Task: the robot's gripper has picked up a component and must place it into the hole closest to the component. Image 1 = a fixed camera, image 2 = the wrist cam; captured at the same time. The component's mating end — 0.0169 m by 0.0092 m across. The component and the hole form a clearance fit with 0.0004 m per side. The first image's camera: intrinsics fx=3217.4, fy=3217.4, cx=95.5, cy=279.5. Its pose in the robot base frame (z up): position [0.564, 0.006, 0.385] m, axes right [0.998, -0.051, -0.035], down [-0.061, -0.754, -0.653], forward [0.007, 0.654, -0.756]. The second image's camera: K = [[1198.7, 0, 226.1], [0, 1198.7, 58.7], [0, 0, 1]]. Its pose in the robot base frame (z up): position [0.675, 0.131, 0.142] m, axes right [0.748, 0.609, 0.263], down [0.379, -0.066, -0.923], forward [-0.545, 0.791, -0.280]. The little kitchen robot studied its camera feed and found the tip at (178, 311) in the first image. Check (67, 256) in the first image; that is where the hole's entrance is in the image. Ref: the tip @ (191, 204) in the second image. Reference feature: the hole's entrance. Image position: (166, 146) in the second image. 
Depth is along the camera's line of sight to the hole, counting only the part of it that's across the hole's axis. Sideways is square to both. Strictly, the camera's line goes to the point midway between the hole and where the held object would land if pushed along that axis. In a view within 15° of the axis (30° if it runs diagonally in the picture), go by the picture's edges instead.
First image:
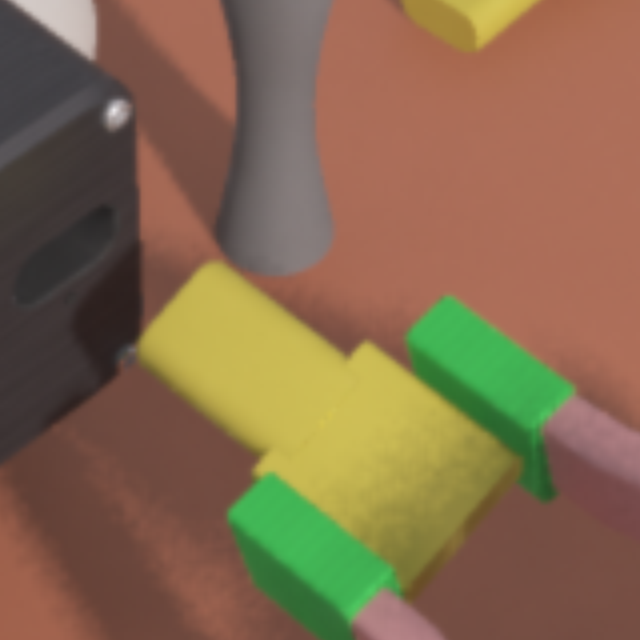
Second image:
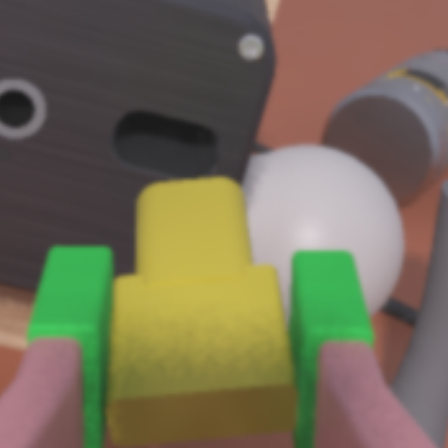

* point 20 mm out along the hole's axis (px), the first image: (173, 341)
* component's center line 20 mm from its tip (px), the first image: (295, 402)
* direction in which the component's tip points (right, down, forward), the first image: [-0.74, -0.57, 0.36]
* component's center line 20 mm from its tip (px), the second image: (195, 280)
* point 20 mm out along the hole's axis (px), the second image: (161, 194)
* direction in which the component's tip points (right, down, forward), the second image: [-0.06, -0.43, 0.90]
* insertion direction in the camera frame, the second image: [-0.01, -0.29, 0.96]
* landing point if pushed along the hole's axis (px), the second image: (192, 167)
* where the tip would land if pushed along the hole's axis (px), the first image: (97, 248)
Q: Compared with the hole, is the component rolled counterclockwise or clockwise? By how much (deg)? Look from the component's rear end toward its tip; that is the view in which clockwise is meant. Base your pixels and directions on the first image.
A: 19.4° counterclockwise
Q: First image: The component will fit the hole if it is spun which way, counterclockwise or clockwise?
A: clockwise
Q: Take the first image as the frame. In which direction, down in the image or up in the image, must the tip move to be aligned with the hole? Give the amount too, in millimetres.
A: 3 mm down
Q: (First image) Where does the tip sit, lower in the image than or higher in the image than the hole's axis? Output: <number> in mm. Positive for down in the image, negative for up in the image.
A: -3
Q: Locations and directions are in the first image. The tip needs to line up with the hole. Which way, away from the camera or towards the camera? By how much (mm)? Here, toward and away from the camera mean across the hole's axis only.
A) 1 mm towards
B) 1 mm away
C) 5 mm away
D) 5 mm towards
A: D
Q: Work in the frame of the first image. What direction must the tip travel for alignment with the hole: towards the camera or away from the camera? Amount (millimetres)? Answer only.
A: 5 mm towards
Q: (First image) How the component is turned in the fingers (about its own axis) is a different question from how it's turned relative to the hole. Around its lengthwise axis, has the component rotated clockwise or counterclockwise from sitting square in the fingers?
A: counterclockwise
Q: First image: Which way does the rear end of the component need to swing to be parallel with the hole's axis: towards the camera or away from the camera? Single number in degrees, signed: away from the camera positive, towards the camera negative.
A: -8.8
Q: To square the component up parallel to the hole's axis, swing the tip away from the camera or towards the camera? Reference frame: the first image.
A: away
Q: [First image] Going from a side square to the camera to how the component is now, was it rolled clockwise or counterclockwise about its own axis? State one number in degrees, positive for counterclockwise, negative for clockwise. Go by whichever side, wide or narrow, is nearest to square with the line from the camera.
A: -10.7
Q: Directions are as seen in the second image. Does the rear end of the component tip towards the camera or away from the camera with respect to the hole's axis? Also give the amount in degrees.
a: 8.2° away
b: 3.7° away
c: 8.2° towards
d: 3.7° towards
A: a
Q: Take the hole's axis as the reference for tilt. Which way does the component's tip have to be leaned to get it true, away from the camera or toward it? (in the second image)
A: Away
